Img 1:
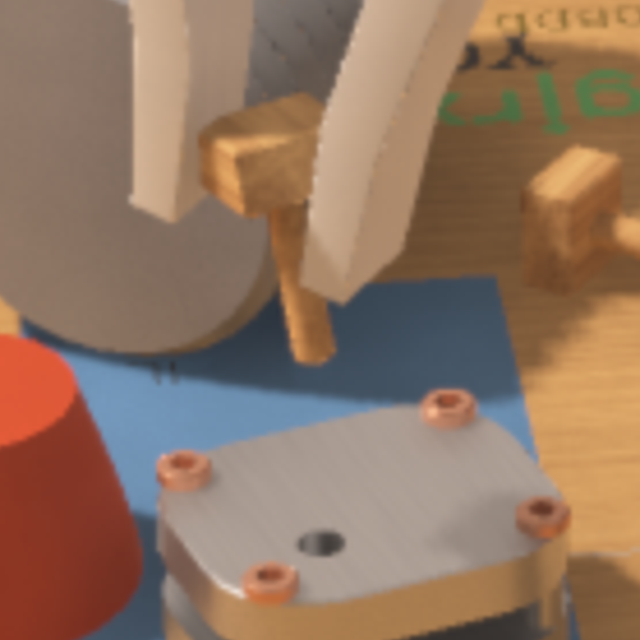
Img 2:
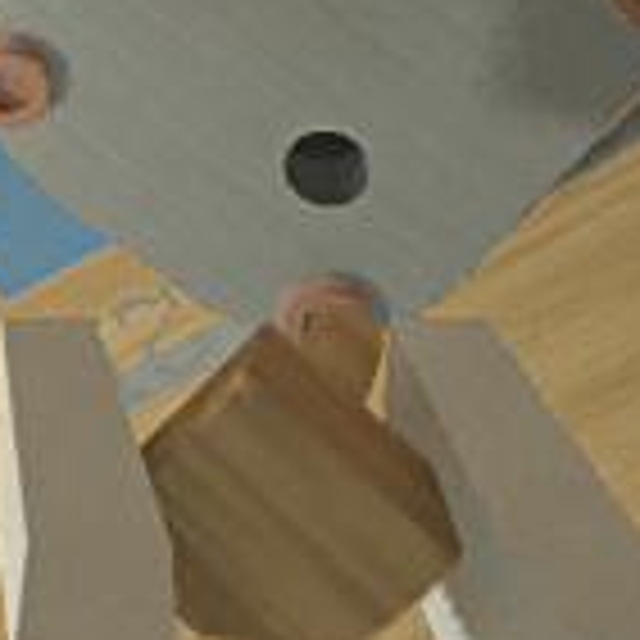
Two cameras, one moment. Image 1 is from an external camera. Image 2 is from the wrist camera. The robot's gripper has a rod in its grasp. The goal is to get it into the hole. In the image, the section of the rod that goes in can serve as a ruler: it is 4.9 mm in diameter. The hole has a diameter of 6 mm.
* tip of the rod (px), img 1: (316, 358)
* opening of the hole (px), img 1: (321, 543)
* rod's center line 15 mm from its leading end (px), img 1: (292, 239)
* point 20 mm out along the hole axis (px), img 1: (316, 398)
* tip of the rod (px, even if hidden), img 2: (347, 335)
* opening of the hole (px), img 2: (326, 168)
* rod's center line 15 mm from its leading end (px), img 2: (308, 437)
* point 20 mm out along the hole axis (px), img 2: (343, 302)
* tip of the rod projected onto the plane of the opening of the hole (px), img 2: (326, 163)
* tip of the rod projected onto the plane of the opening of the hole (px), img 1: (322, 541)

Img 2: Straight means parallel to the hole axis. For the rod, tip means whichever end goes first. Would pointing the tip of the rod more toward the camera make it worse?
No

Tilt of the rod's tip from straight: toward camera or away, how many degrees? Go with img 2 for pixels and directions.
Away, 5°

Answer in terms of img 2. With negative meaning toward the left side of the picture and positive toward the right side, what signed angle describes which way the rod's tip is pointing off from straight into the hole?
+12°

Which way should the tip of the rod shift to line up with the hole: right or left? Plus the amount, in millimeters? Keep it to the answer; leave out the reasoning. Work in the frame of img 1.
0 mm
